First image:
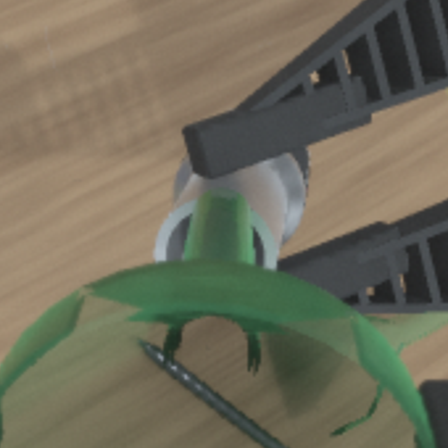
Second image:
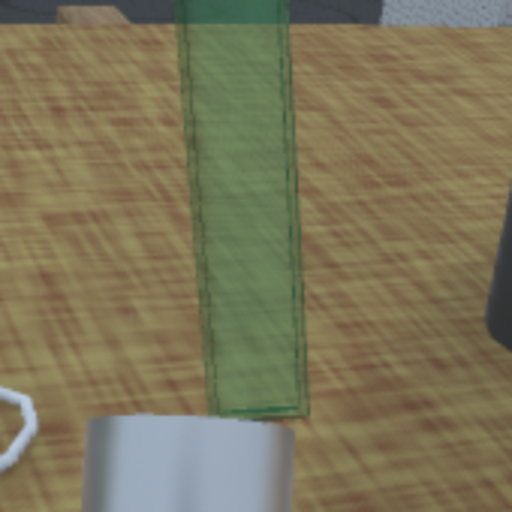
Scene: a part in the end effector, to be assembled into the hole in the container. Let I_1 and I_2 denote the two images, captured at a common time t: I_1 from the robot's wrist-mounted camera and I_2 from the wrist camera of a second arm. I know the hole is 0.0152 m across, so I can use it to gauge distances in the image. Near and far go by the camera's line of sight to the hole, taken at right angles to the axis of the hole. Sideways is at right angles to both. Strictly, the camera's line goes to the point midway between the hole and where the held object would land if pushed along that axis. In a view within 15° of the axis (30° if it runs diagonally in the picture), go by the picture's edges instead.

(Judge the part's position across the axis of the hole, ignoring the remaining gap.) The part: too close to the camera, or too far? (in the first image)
Too close

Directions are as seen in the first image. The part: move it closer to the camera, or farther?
Farther

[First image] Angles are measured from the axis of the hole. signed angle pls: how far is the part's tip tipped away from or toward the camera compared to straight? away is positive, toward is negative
-3°

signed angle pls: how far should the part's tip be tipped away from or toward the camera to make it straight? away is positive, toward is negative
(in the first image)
+3°

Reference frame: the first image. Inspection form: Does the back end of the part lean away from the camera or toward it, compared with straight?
The back end leans 3° away from the camera.

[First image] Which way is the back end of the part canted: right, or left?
It's canted right.

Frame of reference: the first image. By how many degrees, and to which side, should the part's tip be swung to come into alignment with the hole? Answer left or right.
6 degrees, right

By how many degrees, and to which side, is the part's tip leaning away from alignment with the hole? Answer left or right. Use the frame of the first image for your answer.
6 degrees, left
